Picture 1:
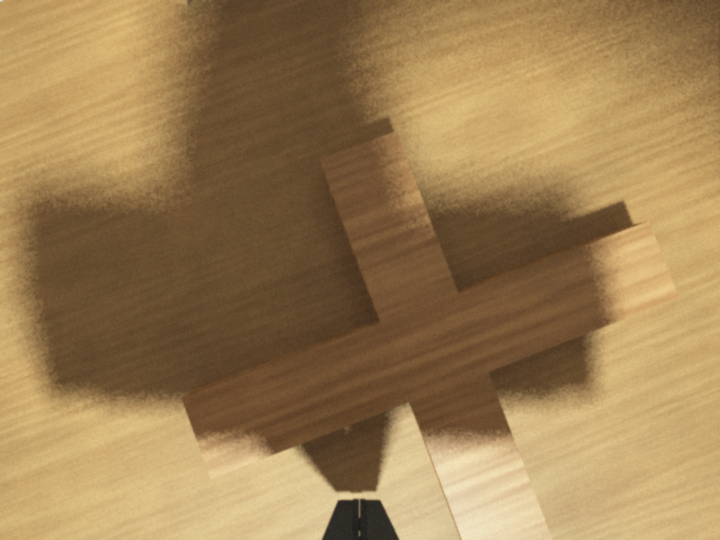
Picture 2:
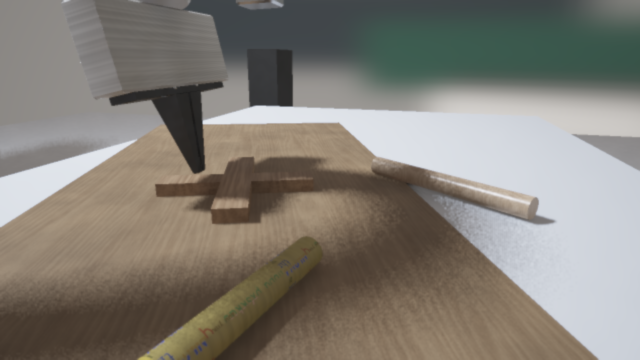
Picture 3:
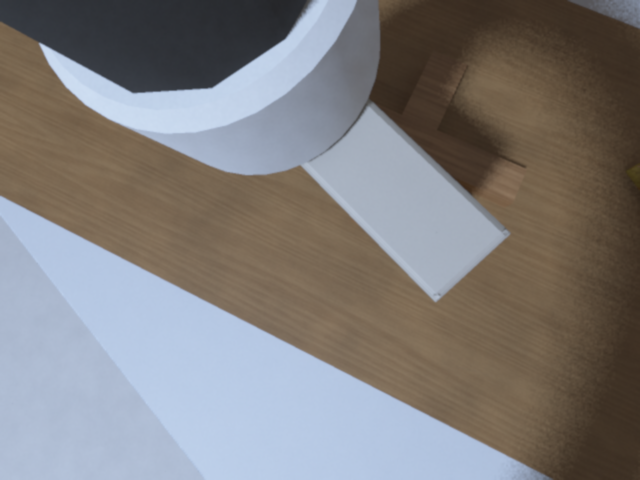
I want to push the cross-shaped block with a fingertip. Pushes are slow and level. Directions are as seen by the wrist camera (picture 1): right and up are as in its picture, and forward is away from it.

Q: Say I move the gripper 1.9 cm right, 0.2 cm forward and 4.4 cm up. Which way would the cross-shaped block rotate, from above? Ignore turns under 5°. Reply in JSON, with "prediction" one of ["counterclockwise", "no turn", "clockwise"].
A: {"prediction": "no turn"}
